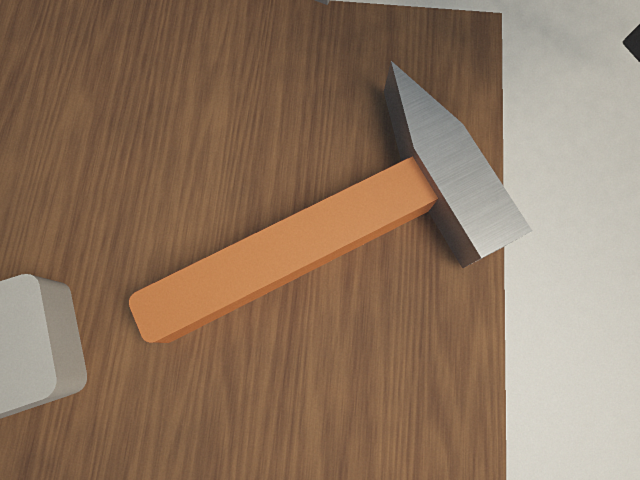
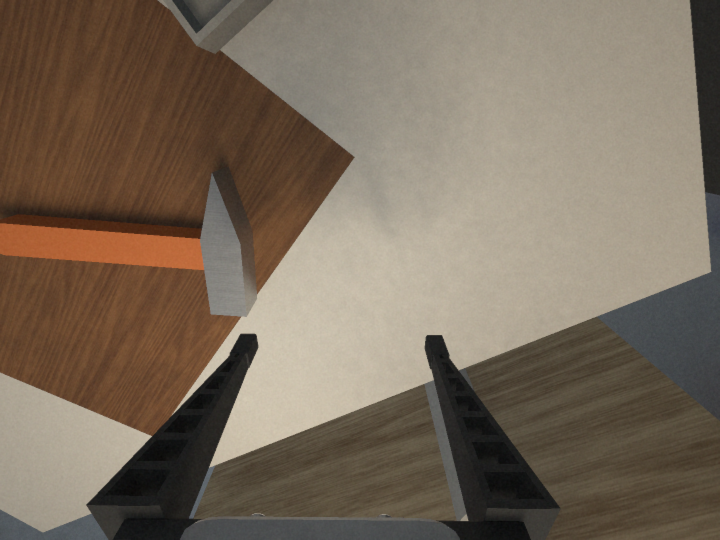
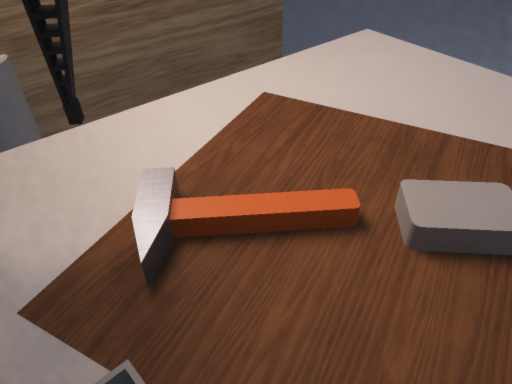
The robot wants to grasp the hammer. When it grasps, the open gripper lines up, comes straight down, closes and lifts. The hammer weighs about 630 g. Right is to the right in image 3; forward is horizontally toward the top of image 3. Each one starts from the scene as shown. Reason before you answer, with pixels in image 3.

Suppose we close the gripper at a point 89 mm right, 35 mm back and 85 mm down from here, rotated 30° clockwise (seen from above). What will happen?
Open fingertips: (92, 228) and (192, 258)
Their height above the table: 17 mm
Way in: clear.
The fingers overlap it by 12 mm from their tips.
Width at the pads: 21 mm
Once gripped, the pads press on it about 15° from head-on.
Weight: about 630 g
Center of mass: (165, 213), 40 mm horizontally from the middle of where it's gripped
That's more twist than the pads can resist.
Answer: It swings in the fingers, since they grip too far from its center of mass.

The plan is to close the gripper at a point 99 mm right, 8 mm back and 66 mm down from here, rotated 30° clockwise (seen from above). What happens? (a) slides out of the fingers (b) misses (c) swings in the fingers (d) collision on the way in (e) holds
Open fingertips: (107, 188) and (207, 215)
Their height above the table: 37 mm
Way in: clear.
Between the pads: nothing. They close 8 mm short of it.
Answer: b
